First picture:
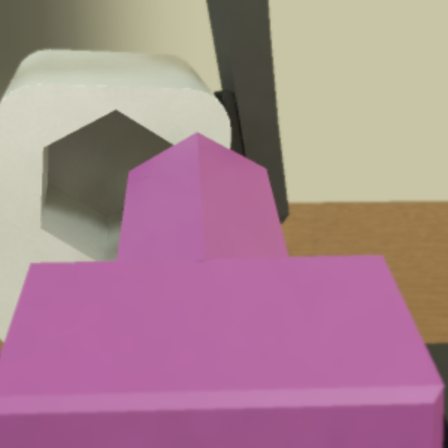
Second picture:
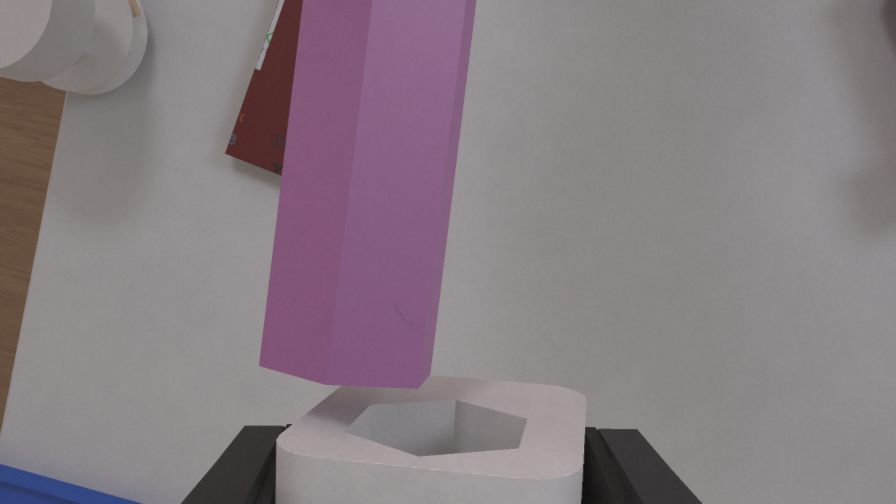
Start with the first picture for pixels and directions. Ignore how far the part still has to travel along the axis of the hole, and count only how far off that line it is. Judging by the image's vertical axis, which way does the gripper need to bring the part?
Up
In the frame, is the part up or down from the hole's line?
It's down from the line in the frame.
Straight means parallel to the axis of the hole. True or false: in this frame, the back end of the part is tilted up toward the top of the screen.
False
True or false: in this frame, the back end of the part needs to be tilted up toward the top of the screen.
True
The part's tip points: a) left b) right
b
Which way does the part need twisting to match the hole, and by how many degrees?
Clockwise, 4°
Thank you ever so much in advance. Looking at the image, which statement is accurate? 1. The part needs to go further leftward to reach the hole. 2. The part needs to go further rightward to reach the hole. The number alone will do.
1
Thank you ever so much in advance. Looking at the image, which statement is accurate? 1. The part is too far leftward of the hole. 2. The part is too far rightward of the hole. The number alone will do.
2
